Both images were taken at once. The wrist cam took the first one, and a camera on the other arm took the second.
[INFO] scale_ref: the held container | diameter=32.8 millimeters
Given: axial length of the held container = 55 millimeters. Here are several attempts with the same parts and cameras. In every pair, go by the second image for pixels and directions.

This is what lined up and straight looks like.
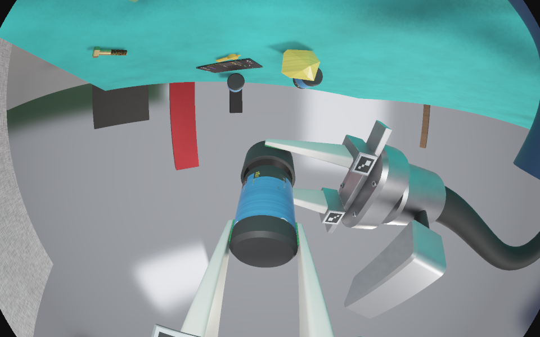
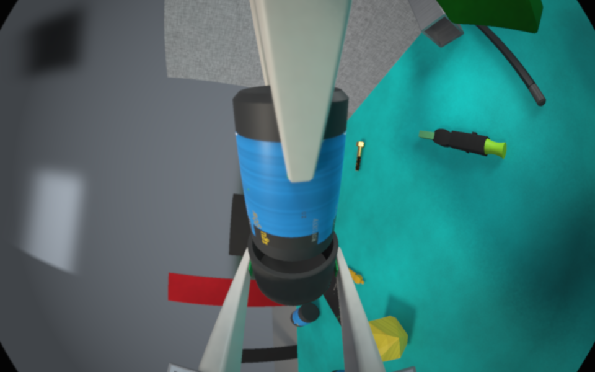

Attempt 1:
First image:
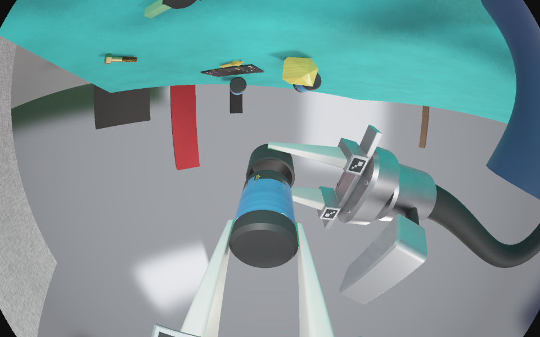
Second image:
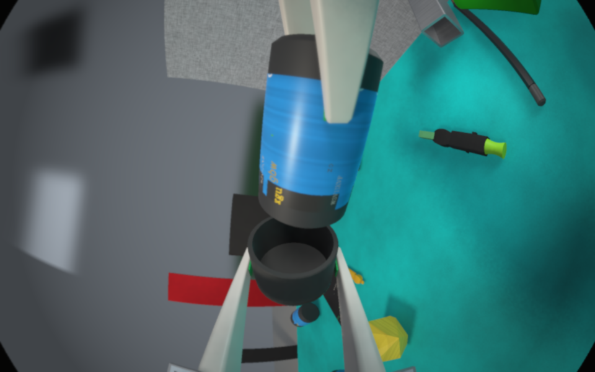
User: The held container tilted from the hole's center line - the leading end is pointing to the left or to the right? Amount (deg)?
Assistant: Left, 8°
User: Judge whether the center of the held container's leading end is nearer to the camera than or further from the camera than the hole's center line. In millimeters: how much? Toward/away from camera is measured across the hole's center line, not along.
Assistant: Further, 2.3 mm
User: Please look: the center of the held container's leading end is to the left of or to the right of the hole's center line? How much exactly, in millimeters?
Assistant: Right, 3.7 mm
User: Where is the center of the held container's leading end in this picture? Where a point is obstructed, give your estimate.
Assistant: (302,202)
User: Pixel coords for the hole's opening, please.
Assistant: (292,240)

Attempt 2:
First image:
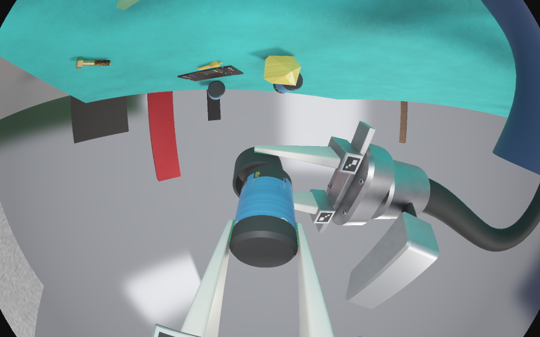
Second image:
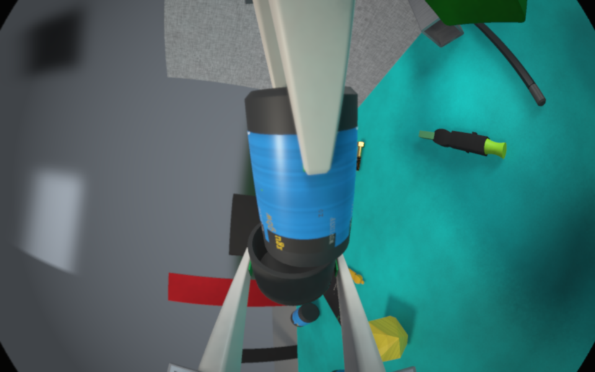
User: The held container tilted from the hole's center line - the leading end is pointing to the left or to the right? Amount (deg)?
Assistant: Right, 3°
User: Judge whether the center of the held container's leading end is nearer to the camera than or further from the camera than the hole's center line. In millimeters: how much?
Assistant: Nearer, 4.3 mm
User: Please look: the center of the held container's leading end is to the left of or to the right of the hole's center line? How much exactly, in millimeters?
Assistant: Right, 5.7 mm
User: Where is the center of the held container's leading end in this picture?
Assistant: (307,239)
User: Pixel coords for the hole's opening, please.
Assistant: (292,240)
